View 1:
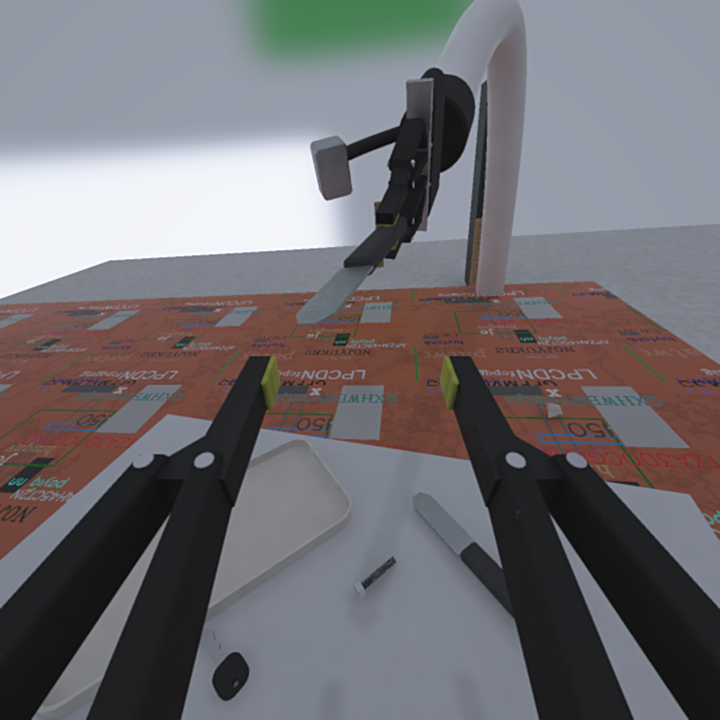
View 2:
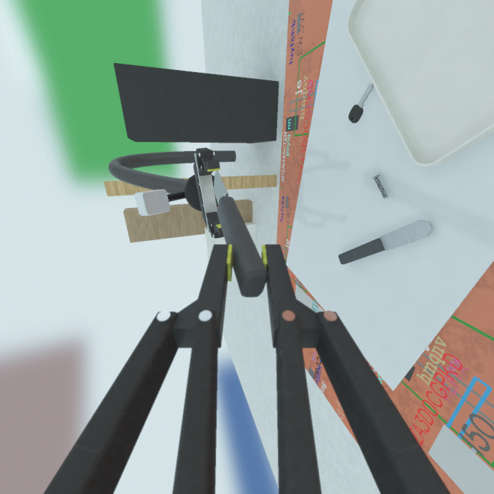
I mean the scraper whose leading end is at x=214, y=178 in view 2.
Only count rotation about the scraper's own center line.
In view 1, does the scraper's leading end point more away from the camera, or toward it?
toward
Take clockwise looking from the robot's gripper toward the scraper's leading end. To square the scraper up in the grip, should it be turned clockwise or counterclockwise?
counterclockwise
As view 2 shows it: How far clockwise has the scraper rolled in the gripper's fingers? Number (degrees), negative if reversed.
11.6
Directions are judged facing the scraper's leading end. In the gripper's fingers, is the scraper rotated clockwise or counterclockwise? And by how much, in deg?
11.6 deg counterclockwise
